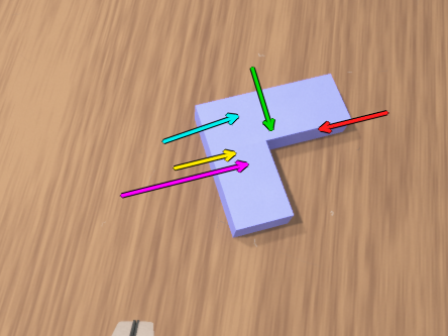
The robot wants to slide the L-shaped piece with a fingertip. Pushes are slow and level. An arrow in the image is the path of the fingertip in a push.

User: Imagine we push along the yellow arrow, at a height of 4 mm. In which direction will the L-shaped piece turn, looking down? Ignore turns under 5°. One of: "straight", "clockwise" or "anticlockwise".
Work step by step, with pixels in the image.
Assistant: The push goes from [175, 168] to [233, 153].
In the image, it goes mostly right.
The center of mass is at [263, 142].
The push's line passes through the center of mass.
Pushing right, through the center of mass, slides it with almost no turn.
Answer: straight
